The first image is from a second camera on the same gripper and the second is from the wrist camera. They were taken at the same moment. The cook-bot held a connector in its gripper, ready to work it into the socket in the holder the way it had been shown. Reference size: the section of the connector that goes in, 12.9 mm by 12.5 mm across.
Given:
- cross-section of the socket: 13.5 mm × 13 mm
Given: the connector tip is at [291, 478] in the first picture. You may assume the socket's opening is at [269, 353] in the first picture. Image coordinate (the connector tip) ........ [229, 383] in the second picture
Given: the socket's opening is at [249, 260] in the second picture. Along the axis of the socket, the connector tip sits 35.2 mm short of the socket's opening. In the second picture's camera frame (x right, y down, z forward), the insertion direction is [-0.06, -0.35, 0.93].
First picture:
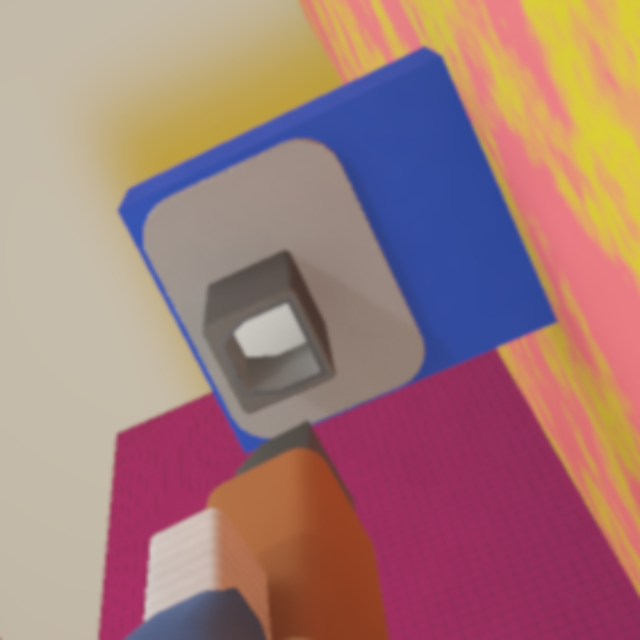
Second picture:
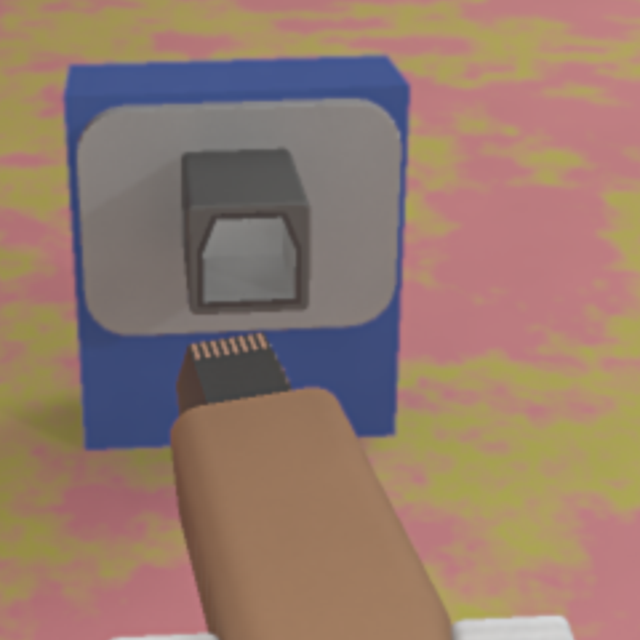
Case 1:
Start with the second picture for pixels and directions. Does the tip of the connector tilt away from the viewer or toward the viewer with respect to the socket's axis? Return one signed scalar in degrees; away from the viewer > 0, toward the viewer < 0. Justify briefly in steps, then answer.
Tip at [229, 383]
30 mm back along its center line: [287, 538]
If it were straight, that would be at [252, 540]
The difference has a component of 5.8 px away from the viewer
At about 8.58 px/mm, that's 5.8 / 8.58 = 0.7 mm
Its back end leans asin(0.7 / 30) = 1° that way, so its tip points toward the viewer
Final answer: -1
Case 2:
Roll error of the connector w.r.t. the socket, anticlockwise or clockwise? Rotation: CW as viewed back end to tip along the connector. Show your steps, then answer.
Across its tip, its midline runs from [176, 392] to [282, 374]
Matched to the socket, that would run from [176, 388] to [282, 377]
So it's rolled about 4° anticlockwise
Final answer: Anticlockwise
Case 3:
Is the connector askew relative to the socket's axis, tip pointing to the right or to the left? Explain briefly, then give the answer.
Tip at [229, 383]
30 mm back along its center line: [287, 538]
If it were straight, that would be at [252, 540]
The difference has a component of 34.3 px to the right
At about 10.36 px/mm, that's 34.3 / 10.36 = 3.3 mm
Its back end leans asin(3.3 / 30) = 6° that way, so its tip points to the left
Final answer: Left
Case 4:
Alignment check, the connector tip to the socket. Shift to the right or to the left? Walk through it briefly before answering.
Tip at [229, 383], socket at [249, 260]
Gap along the axis ≈ 35.2 mm
Pushed straight in, it lands at [211, 261]
Its miss has a component of 37.3 px to the left
Scale that way ≈ 6.84 px/mm
Offset = 37.3 / 6.84 = 5.5 mm
Final answer: Right
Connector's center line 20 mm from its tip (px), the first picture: [290, 541]
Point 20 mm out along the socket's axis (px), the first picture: [271, 401]
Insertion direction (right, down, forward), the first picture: [0.06, -0.28, 0.96]
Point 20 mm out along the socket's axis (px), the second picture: [263, 322]
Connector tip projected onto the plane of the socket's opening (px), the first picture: [283, 380]
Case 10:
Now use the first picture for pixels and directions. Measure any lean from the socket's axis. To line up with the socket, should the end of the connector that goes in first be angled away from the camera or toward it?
toward
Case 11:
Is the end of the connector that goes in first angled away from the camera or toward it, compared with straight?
away
